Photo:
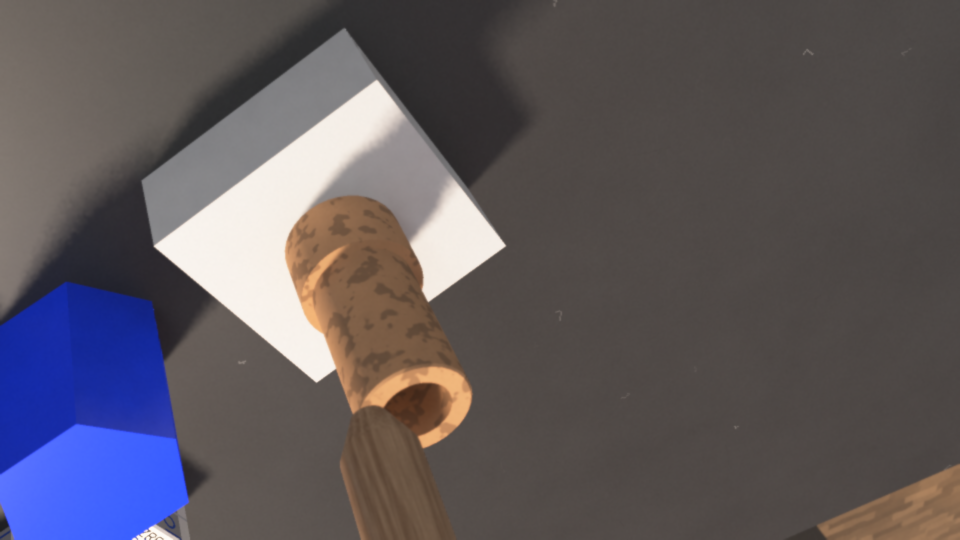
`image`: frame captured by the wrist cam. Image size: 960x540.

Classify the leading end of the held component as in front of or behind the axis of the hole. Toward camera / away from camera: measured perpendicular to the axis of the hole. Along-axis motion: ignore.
In front

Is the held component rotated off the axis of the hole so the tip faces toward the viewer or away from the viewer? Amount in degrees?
5° toward

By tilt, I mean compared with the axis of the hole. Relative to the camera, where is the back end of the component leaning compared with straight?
Away from the camera

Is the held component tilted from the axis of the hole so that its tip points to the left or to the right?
Right

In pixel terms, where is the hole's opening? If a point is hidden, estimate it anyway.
(416,410)

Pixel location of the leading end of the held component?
(368,417)

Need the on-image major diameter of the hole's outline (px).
76

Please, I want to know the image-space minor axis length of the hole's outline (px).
50

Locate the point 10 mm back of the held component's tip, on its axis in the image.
(385,469)

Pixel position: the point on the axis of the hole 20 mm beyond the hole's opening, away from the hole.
(457,502)

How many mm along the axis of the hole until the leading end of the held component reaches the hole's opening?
6.7 mm

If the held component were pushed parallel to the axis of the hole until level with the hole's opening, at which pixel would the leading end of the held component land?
(356,387)

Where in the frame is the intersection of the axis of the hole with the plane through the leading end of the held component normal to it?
(429,439)

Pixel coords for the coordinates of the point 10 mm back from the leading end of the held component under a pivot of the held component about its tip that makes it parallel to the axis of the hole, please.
(386,465)
